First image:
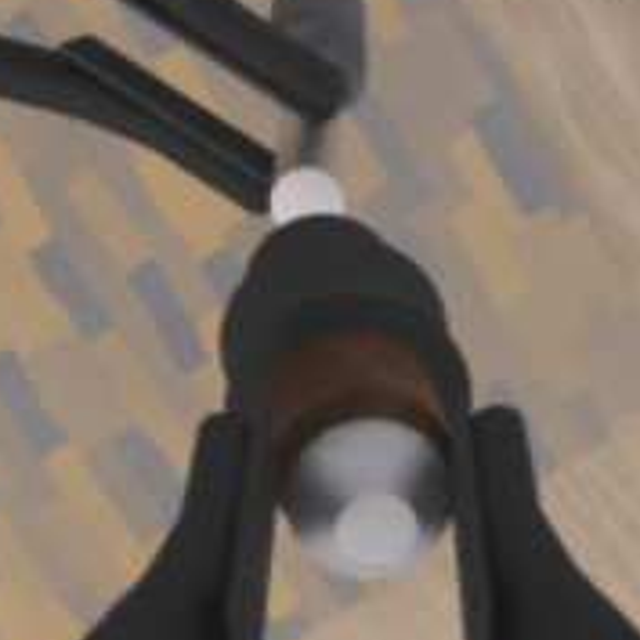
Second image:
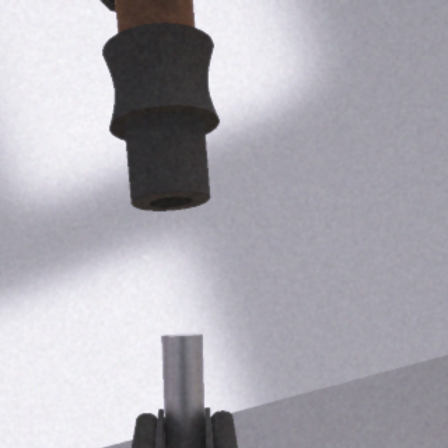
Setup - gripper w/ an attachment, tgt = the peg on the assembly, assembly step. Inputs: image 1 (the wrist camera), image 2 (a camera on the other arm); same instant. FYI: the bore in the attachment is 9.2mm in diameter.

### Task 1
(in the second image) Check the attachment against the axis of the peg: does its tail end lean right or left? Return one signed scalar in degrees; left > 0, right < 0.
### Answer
3
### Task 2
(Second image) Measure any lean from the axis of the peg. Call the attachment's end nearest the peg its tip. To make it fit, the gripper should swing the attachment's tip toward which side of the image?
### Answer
Left
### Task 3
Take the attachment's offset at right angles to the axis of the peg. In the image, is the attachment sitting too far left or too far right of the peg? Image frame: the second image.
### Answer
Left
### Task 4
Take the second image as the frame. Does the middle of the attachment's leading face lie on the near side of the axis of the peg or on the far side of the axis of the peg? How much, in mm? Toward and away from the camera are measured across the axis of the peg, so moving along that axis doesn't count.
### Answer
2 mm to the far side
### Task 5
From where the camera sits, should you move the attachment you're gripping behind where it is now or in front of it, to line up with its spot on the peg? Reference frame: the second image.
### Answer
In front
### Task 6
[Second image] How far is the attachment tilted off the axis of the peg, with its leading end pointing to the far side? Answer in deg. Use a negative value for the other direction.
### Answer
-5
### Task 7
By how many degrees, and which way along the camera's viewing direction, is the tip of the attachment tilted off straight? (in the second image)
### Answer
5° toward the camera
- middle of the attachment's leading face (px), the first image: (321, 286)
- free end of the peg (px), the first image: (307, 204)
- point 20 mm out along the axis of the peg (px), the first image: (304, 265)
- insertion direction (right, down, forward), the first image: [-0.01, -0.49, 0.87]
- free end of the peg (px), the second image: (181, 335)
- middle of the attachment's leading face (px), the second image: (170, 202)
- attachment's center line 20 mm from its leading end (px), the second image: (162, 101)
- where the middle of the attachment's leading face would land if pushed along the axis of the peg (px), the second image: (175, 334)
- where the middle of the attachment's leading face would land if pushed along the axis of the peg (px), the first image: (323, 200)
